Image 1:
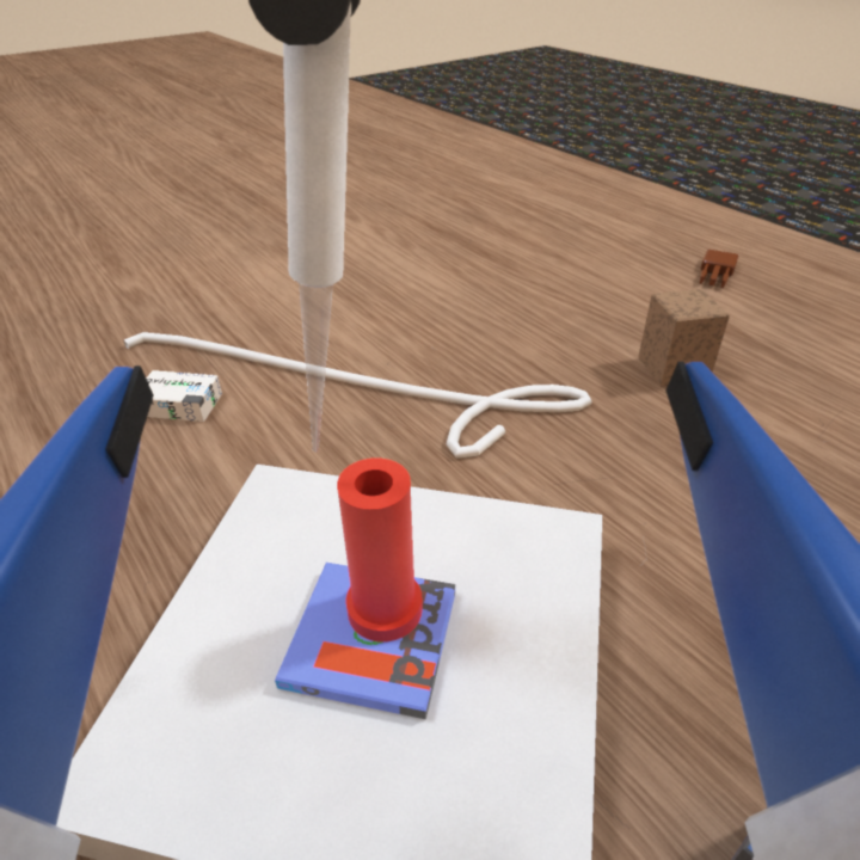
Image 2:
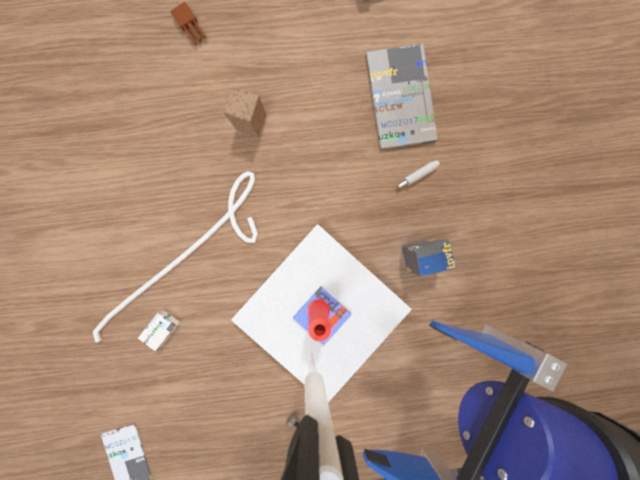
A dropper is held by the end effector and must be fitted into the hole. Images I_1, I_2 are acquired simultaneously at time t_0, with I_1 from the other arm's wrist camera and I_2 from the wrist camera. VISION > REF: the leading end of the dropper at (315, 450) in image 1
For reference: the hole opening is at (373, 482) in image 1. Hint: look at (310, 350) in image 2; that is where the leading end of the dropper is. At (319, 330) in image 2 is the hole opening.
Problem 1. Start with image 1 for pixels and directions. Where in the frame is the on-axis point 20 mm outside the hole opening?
(368, 421)

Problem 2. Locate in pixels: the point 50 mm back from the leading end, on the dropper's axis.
(316, 264)

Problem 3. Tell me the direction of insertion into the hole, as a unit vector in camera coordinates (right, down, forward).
[0.01, 0.78, 0.63]

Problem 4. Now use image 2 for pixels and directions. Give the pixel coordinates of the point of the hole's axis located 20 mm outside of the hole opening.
(320, 340)

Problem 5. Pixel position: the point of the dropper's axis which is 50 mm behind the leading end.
(314, 383)

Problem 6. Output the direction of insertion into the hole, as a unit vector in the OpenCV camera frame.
[-0.02, -0.01, 1.00]

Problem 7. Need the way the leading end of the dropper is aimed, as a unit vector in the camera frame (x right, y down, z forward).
[-0.08, 0.09, 0.99]

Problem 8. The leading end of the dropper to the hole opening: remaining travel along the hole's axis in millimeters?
10.6 mm

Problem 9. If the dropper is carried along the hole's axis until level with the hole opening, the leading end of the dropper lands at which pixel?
(310, 344)

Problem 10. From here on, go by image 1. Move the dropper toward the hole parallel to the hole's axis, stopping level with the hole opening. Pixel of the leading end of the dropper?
(320, 481)

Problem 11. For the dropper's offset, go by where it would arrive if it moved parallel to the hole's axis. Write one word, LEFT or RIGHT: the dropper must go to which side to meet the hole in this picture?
RIGHT

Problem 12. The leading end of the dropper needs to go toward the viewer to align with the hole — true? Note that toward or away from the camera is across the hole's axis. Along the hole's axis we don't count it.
yes

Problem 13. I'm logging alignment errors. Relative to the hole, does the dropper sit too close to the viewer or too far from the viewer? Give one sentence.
It sits too far from the viewer.

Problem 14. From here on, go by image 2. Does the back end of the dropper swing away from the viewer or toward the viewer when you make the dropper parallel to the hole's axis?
away

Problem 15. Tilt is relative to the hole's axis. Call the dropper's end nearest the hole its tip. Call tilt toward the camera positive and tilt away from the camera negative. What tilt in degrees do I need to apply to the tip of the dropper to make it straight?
+6.0°
